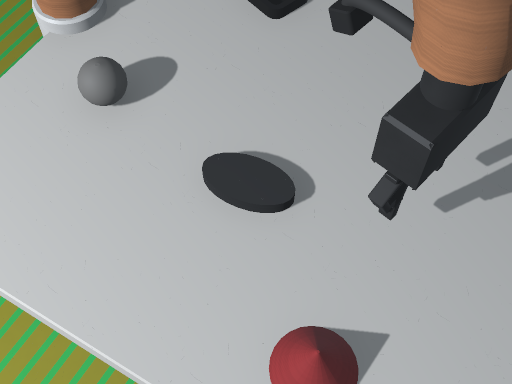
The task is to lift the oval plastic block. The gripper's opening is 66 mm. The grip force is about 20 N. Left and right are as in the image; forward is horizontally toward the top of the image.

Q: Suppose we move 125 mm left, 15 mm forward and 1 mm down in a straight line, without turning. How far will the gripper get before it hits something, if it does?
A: All the way
